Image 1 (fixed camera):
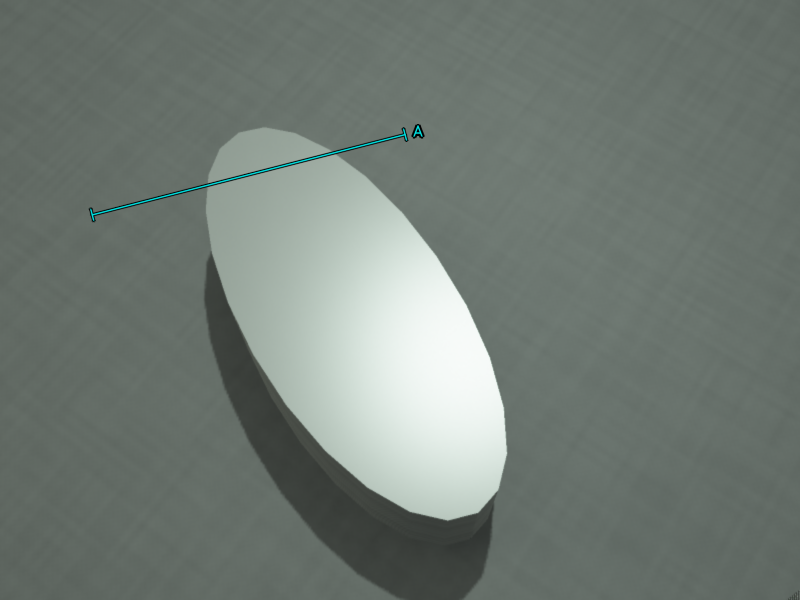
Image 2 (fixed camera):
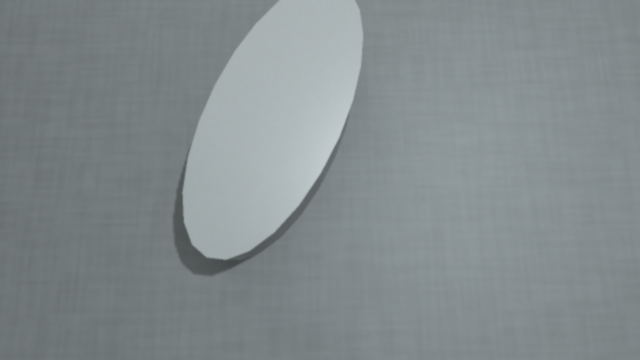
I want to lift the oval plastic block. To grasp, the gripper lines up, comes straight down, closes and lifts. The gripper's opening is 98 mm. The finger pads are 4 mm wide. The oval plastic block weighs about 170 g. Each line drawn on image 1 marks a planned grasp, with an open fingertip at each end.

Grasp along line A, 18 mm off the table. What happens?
It slips out as the fingers close.
